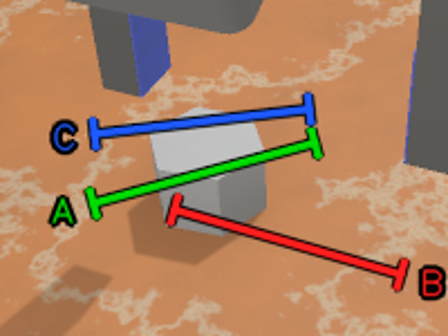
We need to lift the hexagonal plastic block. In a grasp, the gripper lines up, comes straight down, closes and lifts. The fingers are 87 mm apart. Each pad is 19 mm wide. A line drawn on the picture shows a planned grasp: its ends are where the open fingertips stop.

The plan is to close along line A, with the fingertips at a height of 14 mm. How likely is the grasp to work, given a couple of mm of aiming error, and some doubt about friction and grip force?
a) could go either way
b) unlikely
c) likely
c
